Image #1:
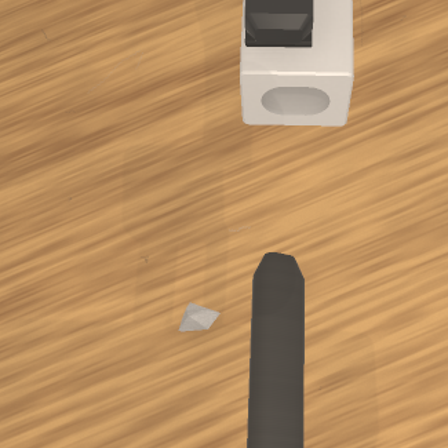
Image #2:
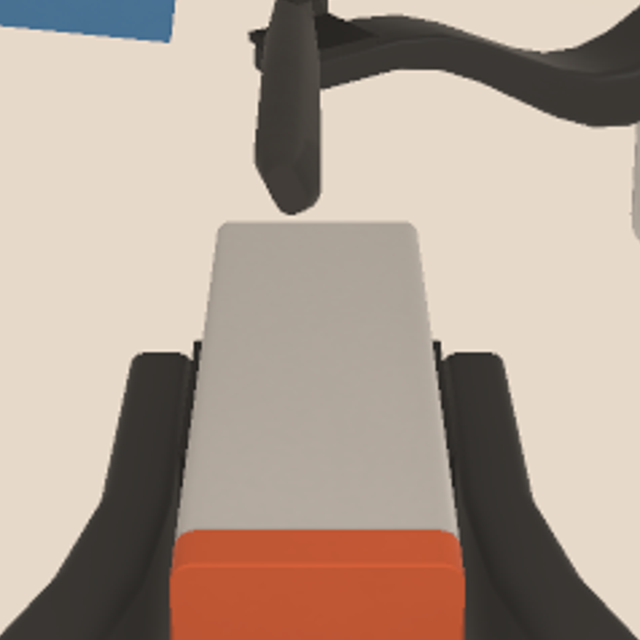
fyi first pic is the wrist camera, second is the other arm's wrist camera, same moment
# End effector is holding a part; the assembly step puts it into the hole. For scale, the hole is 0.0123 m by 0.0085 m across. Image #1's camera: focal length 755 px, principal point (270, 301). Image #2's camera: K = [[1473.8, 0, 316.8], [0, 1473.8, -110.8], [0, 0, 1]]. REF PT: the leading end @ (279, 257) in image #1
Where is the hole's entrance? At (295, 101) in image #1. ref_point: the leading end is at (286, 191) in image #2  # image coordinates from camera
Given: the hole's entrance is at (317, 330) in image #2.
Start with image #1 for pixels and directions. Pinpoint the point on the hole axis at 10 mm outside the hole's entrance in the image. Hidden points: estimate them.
(294, 149)
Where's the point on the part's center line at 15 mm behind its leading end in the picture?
(277, 341)
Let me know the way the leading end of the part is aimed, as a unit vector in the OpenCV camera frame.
[0.02, -0.94, 0.35]
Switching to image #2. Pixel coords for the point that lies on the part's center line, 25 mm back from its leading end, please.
(290, 93)
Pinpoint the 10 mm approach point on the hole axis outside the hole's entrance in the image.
(317, 267)
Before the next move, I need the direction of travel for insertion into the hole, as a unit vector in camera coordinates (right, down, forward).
[0.00, 0.26, -0.97]
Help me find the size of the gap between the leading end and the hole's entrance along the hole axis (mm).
29.3
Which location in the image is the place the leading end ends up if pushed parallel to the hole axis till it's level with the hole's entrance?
(279, 355)
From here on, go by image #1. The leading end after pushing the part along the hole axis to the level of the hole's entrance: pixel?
(282, 111)
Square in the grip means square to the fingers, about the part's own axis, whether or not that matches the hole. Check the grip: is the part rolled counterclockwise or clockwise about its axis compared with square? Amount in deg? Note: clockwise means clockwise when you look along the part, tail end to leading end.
25° clockwise
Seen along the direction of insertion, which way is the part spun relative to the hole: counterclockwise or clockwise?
It's spun clockwise.
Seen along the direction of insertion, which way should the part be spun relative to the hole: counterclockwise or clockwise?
It should be spun counterclockwise.
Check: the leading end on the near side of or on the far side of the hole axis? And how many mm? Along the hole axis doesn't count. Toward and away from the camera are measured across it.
3.0 mm to the far side
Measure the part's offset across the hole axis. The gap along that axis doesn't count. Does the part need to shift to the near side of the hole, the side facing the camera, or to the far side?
near
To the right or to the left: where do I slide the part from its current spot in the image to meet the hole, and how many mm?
To the right, 2.3 mm
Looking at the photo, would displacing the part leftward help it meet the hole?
No
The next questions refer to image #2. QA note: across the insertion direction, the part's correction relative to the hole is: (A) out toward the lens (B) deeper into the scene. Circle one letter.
A
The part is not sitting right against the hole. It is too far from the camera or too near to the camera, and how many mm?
Too far from the camera, by 2.4 mm.
